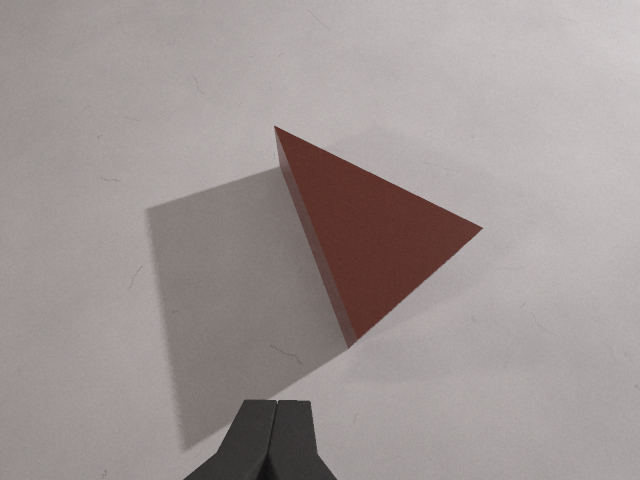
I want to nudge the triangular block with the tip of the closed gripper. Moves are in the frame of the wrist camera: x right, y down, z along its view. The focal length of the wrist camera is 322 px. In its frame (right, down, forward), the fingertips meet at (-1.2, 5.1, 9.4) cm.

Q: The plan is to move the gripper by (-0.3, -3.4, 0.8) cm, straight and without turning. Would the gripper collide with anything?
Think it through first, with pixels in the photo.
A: Path of the gripper's tip: (277, 415) to (272, 295)
Height above the table: 1.9 cm to 2.5 cm
Nothing is in the way.
Answer: No

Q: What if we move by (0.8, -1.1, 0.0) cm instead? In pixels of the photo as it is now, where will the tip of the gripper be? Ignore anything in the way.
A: (304, 377)
